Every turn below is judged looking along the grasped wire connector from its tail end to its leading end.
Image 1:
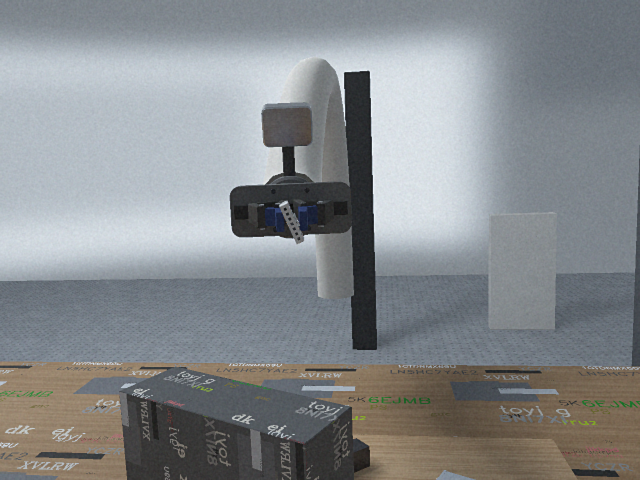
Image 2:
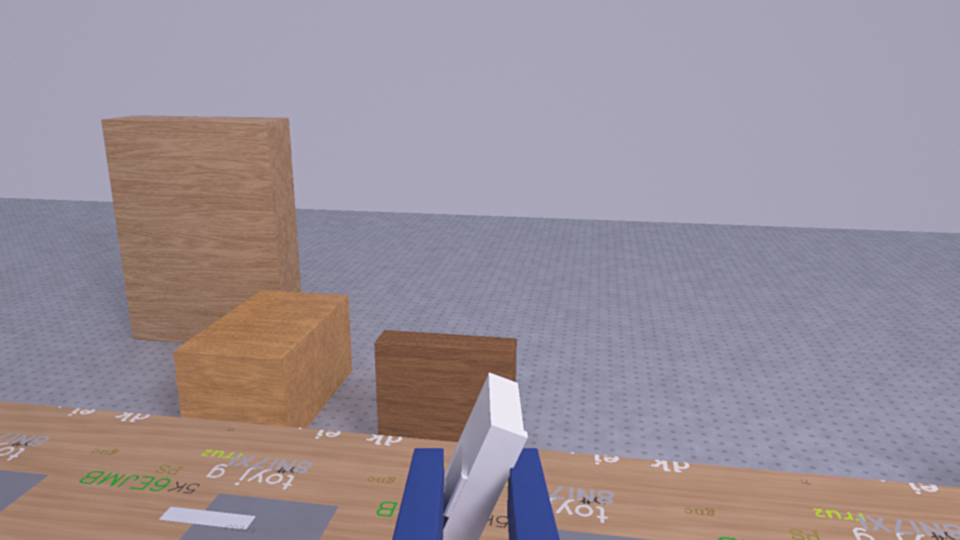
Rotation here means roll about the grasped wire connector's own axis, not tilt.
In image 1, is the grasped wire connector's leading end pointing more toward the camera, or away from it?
Toward

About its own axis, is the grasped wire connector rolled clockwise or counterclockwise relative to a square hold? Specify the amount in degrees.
Clockwise, 22°
